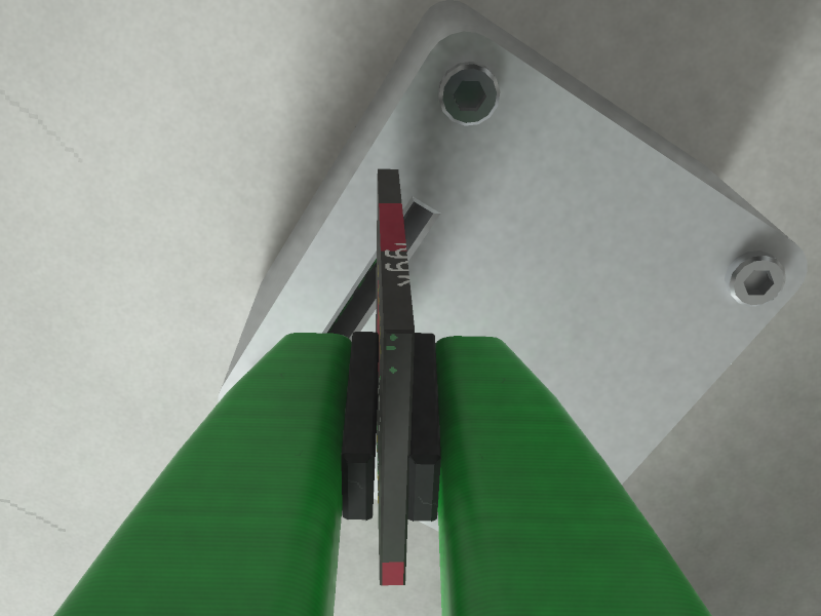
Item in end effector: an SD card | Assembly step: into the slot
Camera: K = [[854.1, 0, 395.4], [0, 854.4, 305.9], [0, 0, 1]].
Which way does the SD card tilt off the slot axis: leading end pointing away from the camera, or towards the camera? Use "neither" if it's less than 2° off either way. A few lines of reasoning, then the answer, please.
Leading end at (386, 275)
30 mm back along its center line: (394, 453)
If it were straight, that would be at (378, 432)
The difference has a component of 21.0 px away from the camera
At about 11.1 px/mm, that's 21.0 / 11.1 = 1.9 mm
Its back end leans asin(1.9 / 30) = 4° that way, so its leading end points towards the camera
Answer: Towards
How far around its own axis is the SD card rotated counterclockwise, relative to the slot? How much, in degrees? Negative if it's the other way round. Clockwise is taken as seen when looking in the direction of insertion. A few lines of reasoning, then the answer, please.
Across its leading end, its midline runs from (376, 275) to (395, 275)
Matched to the slot, that would run from (377, 271) to (394, 280)
So it's rolled about 31° counterclockwise
Answer: 31
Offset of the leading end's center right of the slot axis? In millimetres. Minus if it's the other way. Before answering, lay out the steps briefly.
Leading end at (386, 275), slot at (365, 295)
Gap along the axis ≈ 4.6 mm
Pushed straight in, it lands at (386, 259)
Its miss has a component of 18.5 px right
Scale that way ≈ 8.87 px/mm
Offset = 18.5 / 8.87 = 2.1 mm
Answer: 2.1
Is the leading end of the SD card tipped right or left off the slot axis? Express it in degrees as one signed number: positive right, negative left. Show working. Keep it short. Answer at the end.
Leading end at (386, 275)
30 mm back along its center line: (394, 453)
If it were straight, that would be at (378, 432)
The difference has a component of 17.7 px right
At about 13.23 px/mm, that's 17.7 / 13.23 = 1.3 mm
Its back end leans asin(1.3 / 30) = 2° that way, so its leading end points left
Answer: -2
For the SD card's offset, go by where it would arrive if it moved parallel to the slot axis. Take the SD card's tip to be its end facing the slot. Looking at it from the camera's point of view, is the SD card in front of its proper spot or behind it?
front
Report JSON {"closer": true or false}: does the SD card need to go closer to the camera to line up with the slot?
{"closer": false}
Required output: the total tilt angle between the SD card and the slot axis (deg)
4
